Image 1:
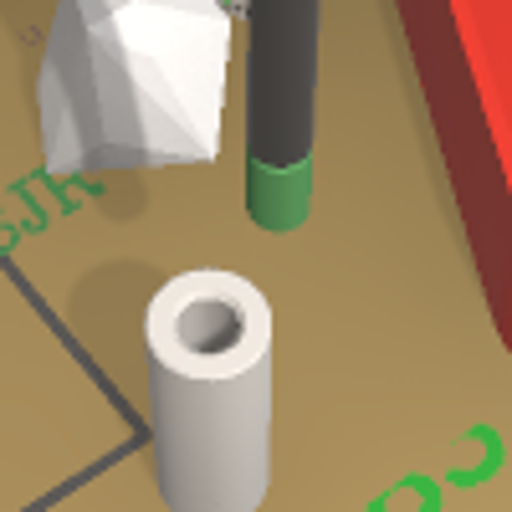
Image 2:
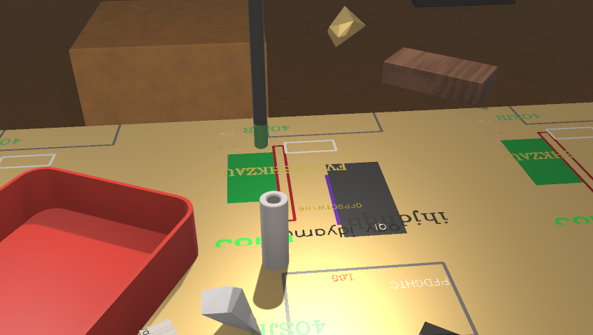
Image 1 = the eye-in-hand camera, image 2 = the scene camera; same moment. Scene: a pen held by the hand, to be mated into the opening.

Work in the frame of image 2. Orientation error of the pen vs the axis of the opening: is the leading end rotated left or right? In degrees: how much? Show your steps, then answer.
Leading end at x=261, y=146
50 mm back along its center line: x=257, y=56
If it were straight, that would be at x=257, y=56
The difference has a component of 0.0 px left
At about 2.08 px/mm, that's 0.0 / 2.08 = 0.0 mm
Its tail end leans asin(0.0 / 50) = 0° that way
=> 0°
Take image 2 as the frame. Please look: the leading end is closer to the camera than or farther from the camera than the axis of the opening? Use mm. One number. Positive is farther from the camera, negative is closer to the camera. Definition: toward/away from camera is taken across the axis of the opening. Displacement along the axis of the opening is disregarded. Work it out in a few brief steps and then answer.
Image 2: leading end at x=261, y=146, opening at x=273, y=198
Image 1: leading end at x=278, y=209, opening at x=208, y=322
Let g be the gap along the axis, d the offset away from image 2's camera, and s the offset to the right in image 2
s ≈ -5.7 mm
In image 2 it looks 27.6 mm out along the axis: 0.82 g + 0.58 d + 0.01 s = 27.6
In image 1 it looks 12.4 mm out along the axis: 0.48 g - 0.73 d - 0.49 s = 12.4
Solving: g = 29.4 mm, d = 6.2 mm
=> 6.2
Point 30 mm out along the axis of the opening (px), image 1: x=204, y=194
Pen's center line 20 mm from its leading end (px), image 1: x=280, y=110
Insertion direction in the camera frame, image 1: [-0.05, 0.68, 0.73]
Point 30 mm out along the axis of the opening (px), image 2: x=272, y=151
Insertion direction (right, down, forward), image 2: [0.00, 0.85, 0.53]
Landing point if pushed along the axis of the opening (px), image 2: x=263, y=192
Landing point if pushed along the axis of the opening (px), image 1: x=275, y=334
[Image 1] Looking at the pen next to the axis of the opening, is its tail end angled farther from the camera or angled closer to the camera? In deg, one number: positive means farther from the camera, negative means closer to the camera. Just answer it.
0
